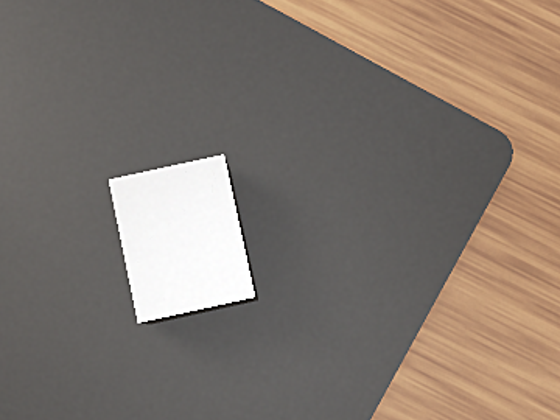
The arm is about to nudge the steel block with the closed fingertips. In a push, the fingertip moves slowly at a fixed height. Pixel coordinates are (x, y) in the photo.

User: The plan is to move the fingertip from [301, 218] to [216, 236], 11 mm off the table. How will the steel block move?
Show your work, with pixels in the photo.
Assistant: In the photo, it goes mostly left.
The center of mass is at [186, 242].
The push's line passes through the center of mass.
Pushing left, through the center of mass, slides it with almost no turn.
Answer: It slides along with almost no turn.
